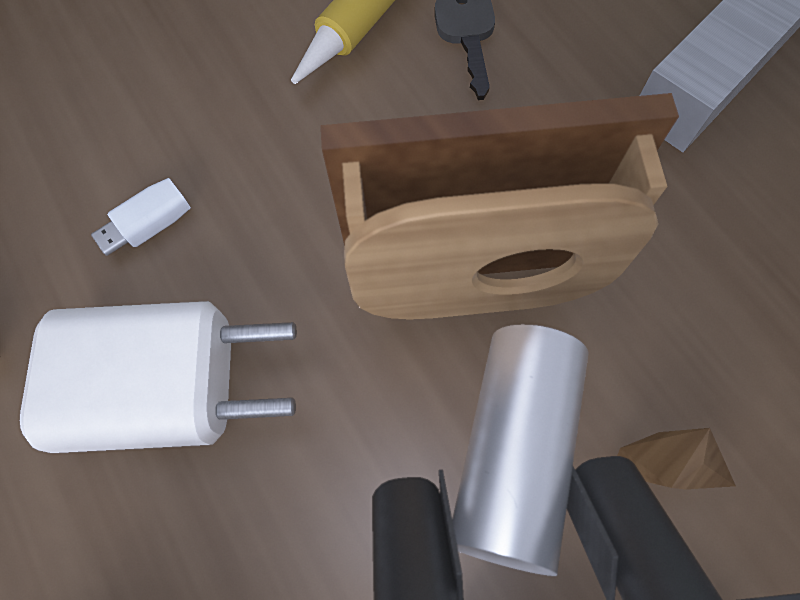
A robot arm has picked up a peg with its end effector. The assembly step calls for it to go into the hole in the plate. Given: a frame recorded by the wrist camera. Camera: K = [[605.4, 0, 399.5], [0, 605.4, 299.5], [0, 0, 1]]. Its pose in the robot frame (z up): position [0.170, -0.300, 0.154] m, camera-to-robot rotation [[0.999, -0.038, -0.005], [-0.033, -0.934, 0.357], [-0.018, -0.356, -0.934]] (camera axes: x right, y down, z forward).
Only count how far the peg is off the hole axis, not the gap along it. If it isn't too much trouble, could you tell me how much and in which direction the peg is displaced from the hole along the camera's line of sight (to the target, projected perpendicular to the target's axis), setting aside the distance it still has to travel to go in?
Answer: 2.4 mm away from the camera

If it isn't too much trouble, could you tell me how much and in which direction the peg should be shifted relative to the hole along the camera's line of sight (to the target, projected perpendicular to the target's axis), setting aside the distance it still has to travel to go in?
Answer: 2.4 mm toward the camera

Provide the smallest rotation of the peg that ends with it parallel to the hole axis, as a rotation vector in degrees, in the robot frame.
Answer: [6, 0, 21]

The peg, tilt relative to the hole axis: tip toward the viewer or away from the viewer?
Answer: away

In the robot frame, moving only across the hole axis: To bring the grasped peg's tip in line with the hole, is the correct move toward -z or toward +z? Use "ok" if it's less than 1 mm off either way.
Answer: +z

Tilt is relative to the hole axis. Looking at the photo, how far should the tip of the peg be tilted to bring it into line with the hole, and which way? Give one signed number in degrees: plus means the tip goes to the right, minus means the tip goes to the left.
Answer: -19°

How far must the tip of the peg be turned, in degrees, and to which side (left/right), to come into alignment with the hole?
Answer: 19 degrees, left

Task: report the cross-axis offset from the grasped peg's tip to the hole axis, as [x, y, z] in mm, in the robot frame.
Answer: [-0.3, 0.0, 2.4]
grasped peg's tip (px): (539, 346)
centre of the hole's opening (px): (526, 273)
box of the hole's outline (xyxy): [477, 252, 576, 292]
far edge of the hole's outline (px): (529, 290)
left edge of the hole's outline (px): (478, 282)
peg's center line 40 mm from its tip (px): (503, 543)
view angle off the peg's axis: 66°
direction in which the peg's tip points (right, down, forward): [0.26, -0.87, 0.43]
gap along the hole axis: 15.9 mm
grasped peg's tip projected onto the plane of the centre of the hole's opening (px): (526, 277)
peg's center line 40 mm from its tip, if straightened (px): (577, 550)
